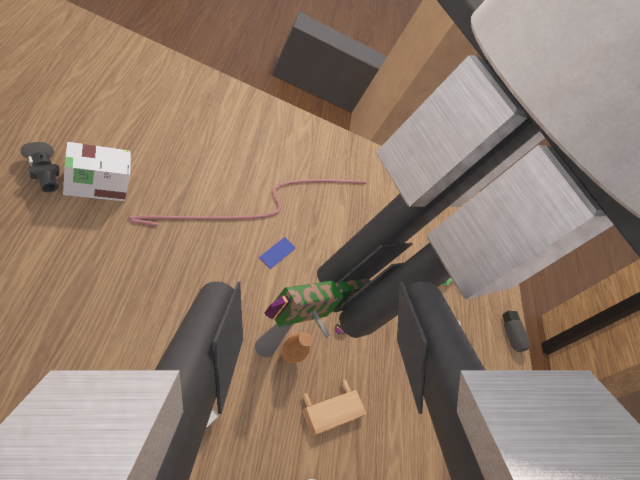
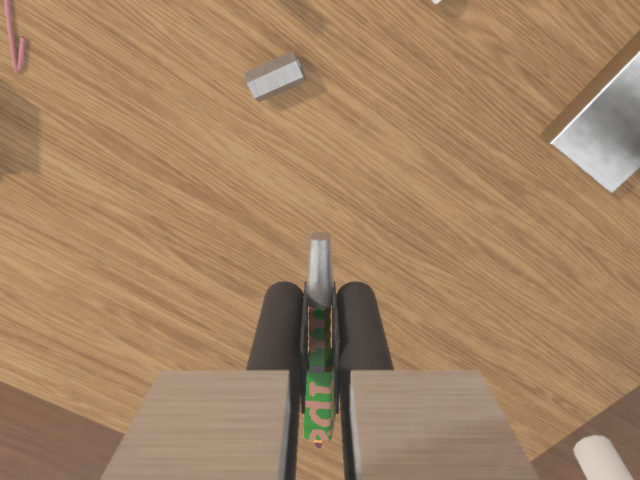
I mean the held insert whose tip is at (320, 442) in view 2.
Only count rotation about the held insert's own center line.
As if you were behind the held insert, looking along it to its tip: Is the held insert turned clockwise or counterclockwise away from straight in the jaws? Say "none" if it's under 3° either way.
Clockwise
